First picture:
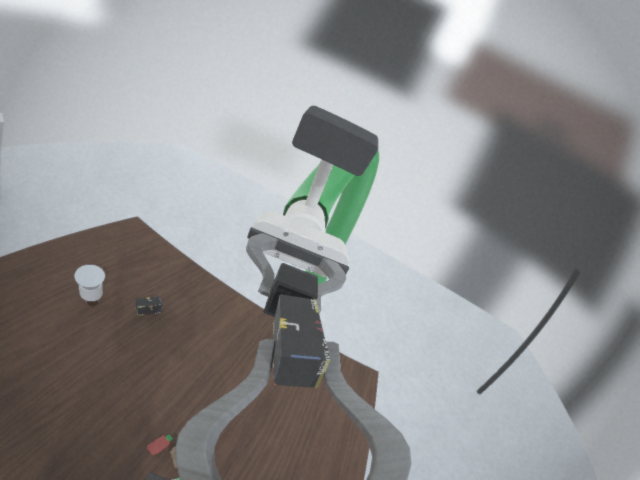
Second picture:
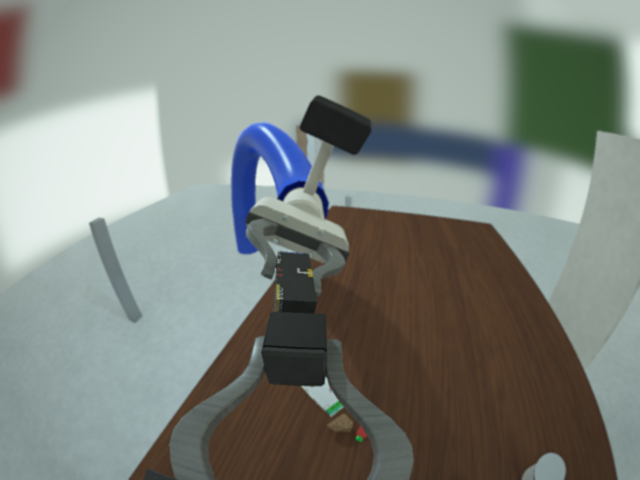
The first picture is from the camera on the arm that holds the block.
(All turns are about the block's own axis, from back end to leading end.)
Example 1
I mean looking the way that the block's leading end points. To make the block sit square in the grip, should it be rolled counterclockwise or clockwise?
Counterclockwise

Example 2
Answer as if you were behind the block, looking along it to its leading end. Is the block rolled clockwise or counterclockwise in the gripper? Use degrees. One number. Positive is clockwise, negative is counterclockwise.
14

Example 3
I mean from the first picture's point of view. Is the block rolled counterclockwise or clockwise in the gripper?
Clockwise
